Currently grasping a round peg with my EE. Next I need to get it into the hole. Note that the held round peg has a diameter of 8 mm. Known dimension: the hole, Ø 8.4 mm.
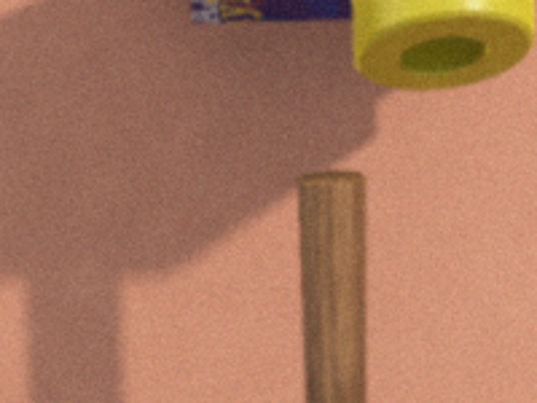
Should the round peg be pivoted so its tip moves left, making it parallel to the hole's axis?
yes
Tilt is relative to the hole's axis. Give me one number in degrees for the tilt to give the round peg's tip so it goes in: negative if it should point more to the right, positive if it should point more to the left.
+2°
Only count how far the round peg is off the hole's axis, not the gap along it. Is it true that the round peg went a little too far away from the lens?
Yes
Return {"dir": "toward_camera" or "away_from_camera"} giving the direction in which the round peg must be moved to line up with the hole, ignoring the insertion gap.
{"dir": "toward_camera"}
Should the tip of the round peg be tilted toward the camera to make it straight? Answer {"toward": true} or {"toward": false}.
{"toward": false}
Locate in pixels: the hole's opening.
(442, 57)
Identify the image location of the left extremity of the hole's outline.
(400, 61)
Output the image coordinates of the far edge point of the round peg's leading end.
(333, 170)
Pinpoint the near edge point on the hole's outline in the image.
(445, 38)
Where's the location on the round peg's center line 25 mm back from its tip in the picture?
(335, 378)
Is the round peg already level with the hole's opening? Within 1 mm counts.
no
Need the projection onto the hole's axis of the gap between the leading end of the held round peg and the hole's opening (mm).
7.3 mm
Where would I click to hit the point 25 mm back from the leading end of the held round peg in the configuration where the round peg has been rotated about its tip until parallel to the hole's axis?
(337, 392)
